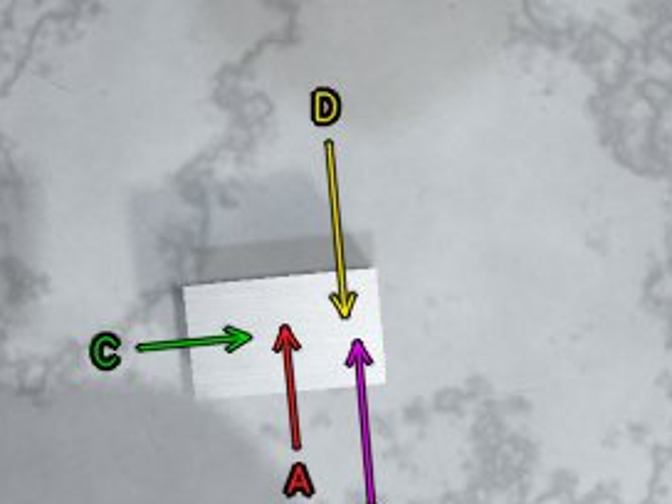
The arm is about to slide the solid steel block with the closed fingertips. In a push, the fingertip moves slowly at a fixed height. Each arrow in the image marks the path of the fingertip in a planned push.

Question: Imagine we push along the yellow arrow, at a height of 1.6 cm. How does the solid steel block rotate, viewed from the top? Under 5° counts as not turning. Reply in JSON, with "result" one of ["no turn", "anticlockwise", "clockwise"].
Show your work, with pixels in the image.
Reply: The push goes from (328, 142) to (345, 315).
In the image, it goes mostly down.
The center of mass is at (287, 331).
The push's line passes right of the center of mass.
Pushing down, right of the center of mass, turns it clockwise.
Answer: {"result": "clockwise"}
